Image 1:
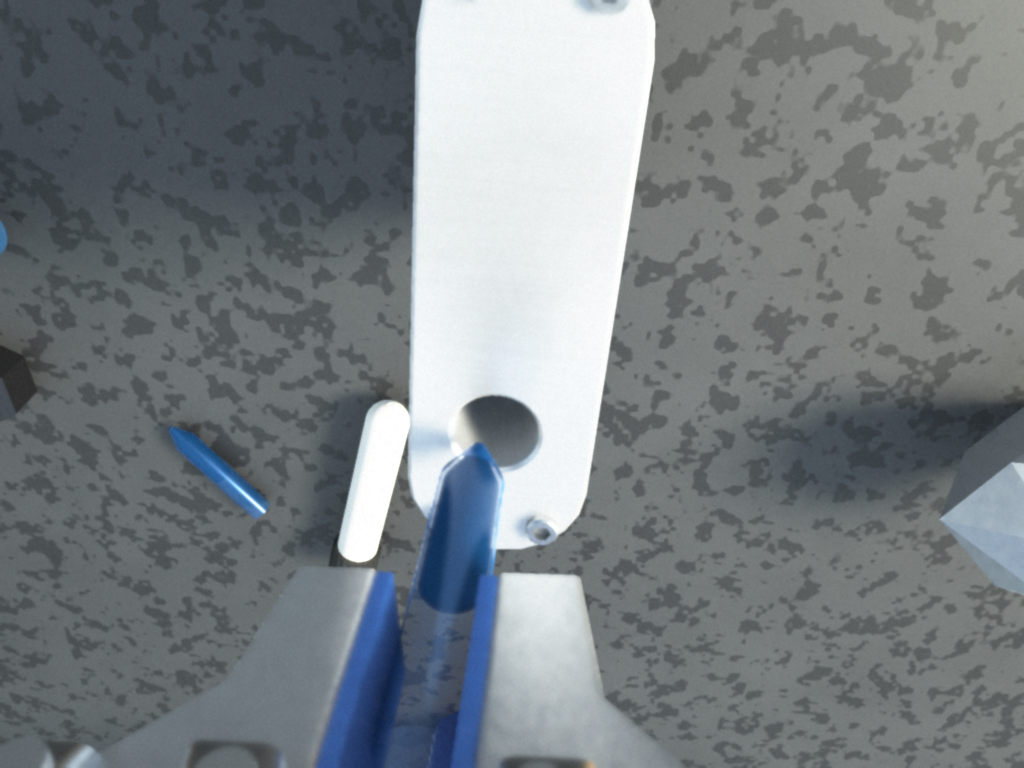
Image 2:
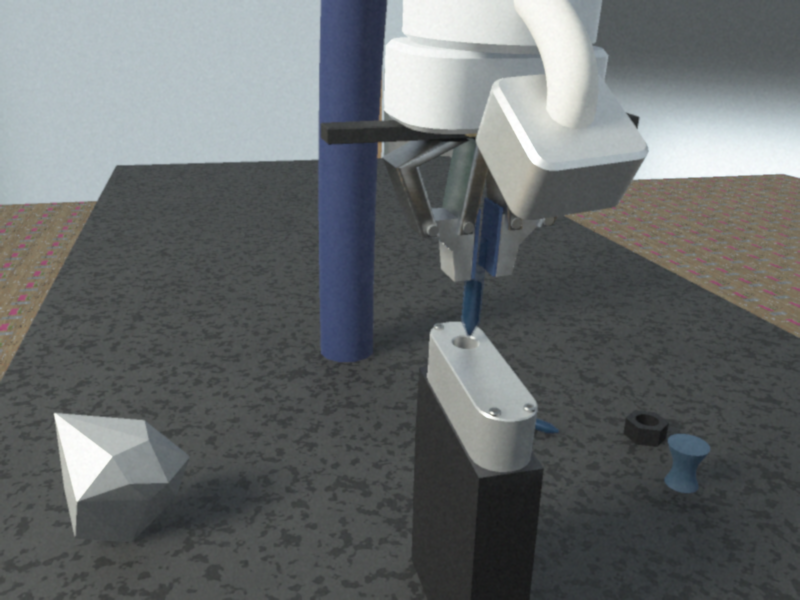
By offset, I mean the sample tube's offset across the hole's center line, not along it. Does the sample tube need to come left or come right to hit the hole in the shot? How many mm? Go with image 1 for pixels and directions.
Right, 1.9 mm
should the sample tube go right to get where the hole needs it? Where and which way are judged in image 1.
yes
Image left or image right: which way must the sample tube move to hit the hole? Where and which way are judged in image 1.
Image right
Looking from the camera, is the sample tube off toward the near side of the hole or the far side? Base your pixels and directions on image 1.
Far side
